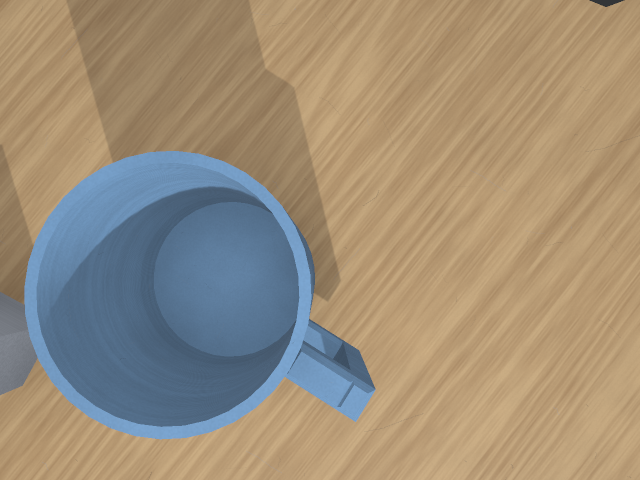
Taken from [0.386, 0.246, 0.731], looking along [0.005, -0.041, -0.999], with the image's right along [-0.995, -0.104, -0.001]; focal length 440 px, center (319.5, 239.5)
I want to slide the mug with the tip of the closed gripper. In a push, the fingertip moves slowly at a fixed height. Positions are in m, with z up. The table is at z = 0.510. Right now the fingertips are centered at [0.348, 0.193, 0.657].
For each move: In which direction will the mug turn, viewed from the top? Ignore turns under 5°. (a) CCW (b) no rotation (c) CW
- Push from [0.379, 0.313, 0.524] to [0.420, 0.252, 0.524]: a
